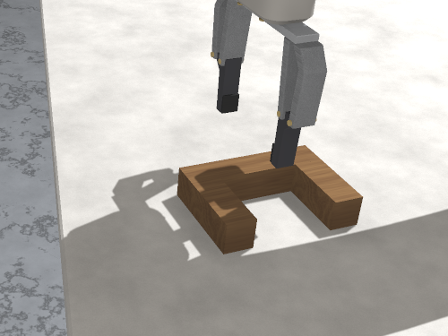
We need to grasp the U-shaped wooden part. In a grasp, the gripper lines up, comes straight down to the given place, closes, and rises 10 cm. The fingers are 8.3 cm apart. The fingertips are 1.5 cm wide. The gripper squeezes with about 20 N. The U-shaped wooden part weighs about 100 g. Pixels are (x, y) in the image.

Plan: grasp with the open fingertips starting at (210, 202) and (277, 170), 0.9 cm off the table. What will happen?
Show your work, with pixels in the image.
Way in: a finger hits the U-shaped wooden part at (216, 188).
Answer: A finger hits the U-shaped wooden part on the way in.
